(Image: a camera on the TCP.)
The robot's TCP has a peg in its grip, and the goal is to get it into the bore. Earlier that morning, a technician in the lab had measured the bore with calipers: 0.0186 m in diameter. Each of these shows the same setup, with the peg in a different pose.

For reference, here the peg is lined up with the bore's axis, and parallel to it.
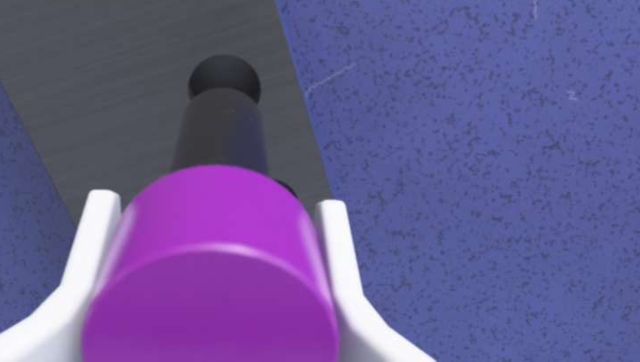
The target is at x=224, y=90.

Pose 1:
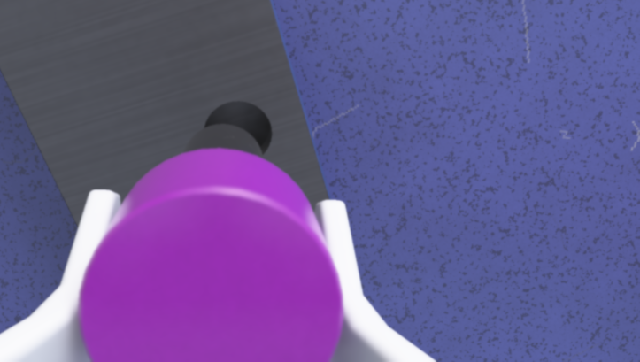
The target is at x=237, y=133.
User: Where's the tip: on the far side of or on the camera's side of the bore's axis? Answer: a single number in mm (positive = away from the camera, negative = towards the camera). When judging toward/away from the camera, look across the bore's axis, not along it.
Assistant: -4
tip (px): x=222, y=164
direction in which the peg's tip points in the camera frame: [-0.05, -0.22, 0.97]

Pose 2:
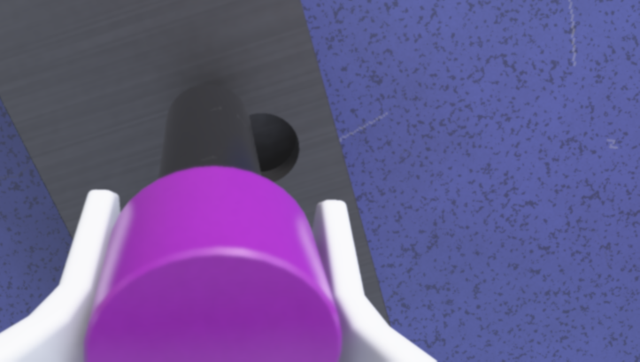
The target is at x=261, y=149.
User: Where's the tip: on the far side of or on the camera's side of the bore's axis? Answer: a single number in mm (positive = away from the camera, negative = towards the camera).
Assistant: -11
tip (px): x=208, y=124
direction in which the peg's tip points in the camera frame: [-0.10, -0.42, 0.90]

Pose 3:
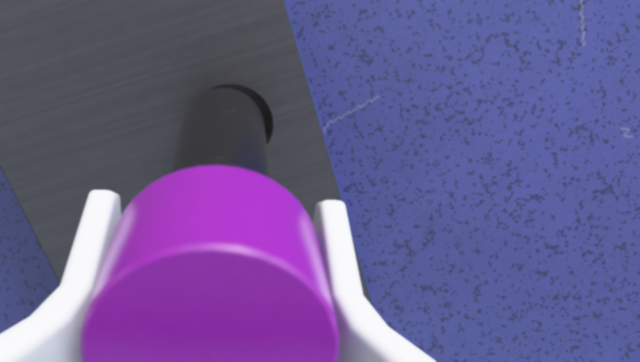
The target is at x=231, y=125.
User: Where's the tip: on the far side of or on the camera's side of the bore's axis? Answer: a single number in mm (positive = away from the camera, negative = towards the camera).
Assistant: 0
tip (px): x=222, y=127
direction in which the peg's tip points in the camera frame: [-0.05, -0.41, 0.91]

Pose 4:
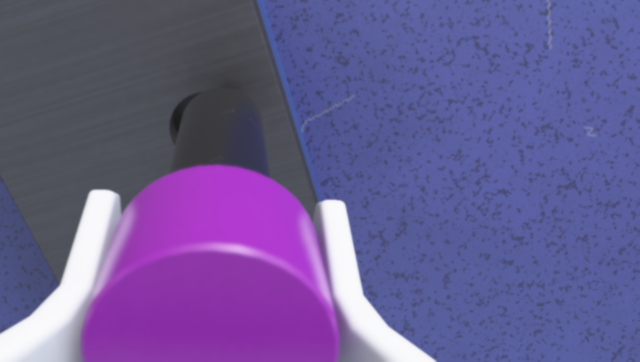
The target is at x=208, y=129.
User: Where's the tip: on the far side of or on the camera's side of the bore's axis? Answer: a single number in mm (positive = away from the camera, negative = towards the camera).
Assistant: -5
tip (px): x=222, y=127
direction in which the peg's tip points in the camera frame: [-0.05, -0.41, 0.91]

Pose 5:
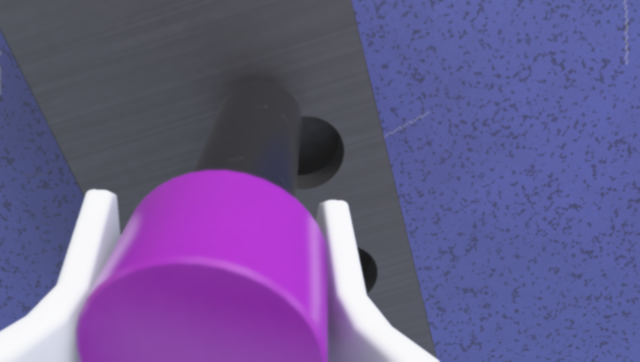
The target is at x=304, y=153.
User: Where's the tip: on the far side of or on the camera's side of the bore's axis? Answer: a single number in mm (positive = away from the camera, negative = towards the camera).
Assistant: -13
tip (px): x=260, y=119
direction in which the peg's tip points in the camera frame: [0.09, -0.45, 0.89]

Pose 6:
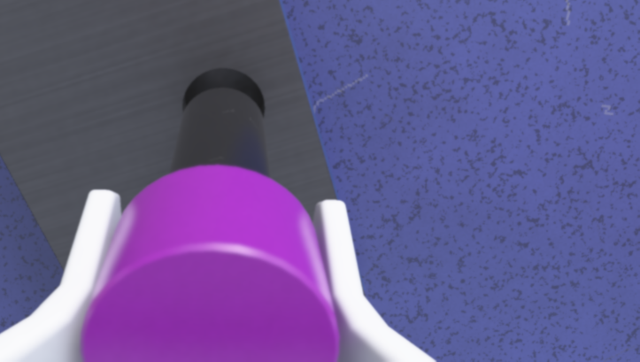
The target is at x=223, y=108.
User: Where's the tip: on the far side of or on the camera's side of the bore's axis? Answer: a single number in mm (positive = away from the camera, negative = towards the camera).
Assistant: 2
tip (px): x=222, y=127
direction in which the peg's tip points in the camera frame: [-0.05, -0.41, 0.91]

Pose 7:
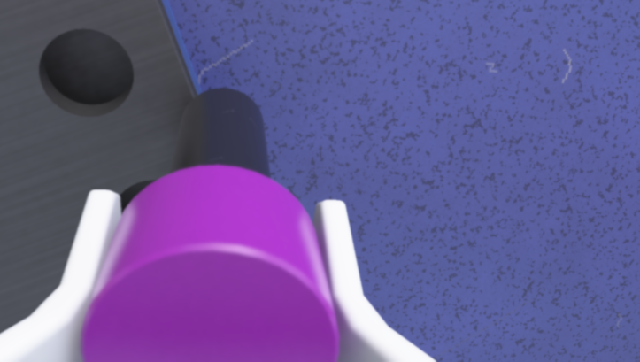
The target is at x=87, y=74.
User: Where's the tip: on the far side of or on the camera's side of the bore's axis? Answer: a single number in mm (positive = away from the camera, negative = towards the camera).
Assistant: 12
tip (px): x=222, y=127
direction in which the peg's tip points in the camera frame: [-0.05, -0.41, 0.91]
